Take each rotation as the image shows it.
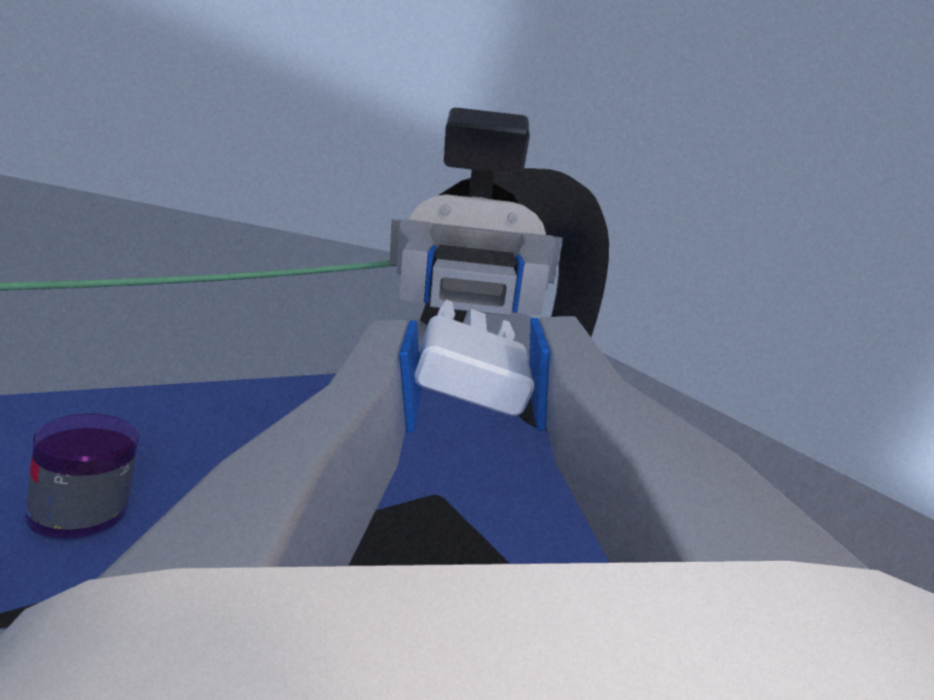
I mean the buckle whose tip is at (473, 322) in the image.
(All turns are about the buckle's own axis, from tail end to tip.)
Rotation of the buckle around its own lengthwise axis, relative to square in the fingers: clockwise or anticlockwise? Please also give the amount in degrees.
22° clockwise
